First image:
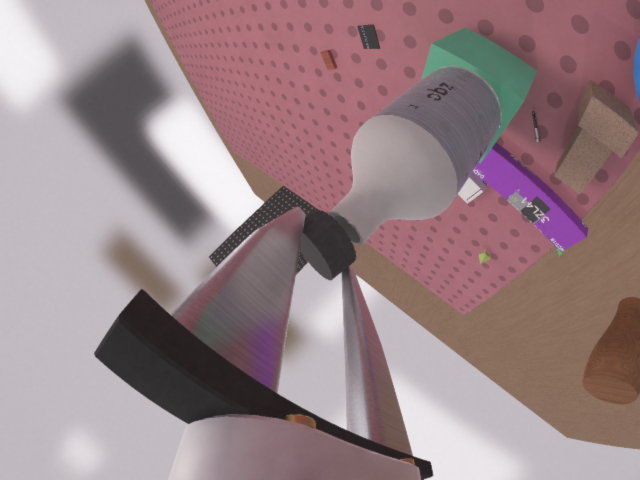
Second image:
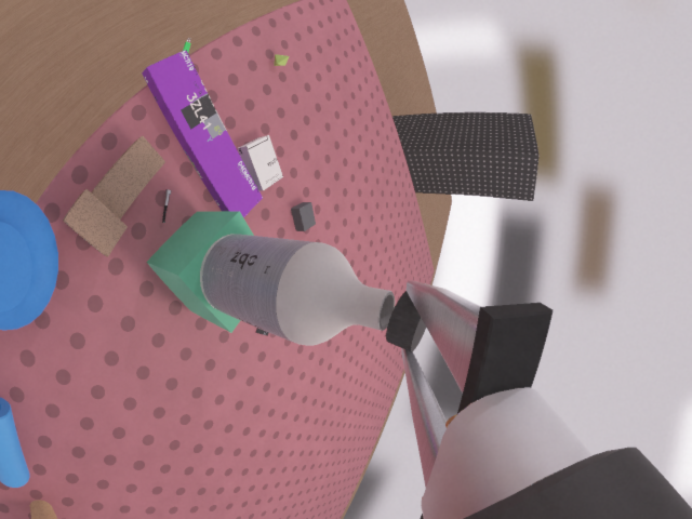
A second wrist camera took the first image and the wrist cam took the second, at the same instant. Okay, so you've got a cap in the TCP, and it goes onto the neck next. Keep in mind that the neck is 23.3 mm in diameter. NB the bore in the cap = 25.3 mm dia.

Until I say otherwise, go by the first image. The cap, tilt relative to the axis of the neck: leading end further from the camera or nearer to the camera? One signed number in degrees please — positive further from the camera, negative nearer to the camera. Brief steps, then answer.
If it were straight, the cap would be seen about 74° from end-on
It's seen about 70° from end-on
Its rear end leans 74 - 70 = 4° nearer to the camera, so its leading end points further from the camera
=> 4
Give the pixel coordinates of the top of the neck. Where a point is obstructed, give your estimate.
(345, 229)
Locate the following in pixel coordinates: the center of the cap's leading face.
(334, 236)
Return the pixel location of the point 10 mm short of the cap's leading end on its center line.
(318, 248)
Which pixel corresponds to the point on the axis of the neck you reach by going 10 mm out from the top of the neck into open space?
(332, 243)
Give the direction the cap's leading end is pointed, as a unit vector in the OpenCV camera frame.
[0.77, -0.57, 0.29]
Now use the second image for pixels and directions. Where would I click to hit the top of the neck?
(387, 310)
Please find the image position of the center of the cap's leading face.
(398, 316)
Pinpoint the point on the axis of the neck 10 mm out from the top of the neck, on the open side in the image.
(403, 314)
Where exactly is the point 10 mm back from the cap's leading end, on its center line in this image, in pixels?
(414, 322)
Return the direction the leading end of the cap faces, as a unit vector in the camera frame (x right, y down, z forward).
[-0.83, -0.28, 0.48]
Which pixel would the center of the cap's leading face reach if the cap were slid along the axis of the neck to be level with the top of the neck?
(386, 314)
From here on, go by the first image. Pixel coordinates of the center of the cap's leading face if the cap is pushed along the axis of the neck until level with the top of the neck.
(344, 226)
